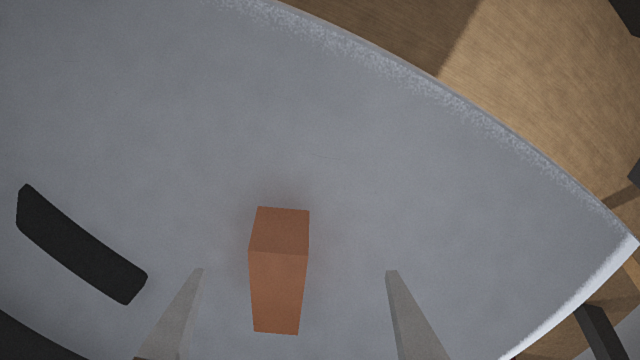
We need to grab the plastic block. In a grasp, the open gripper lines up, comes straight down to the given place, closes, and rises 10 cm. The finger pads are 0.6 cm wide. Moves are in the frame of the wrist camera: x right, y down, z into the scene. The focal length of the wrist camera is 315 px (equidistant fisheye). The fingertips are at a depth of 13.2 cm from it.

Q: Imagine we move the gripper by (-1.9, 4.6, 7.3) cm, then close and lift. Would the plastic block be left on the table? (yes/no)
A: yes

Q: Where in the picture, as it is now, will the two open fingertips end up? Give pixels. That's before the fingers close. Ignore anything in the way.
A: (220, 303) and (334, 306)

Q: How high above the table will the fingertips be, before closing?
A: 4.9 cm
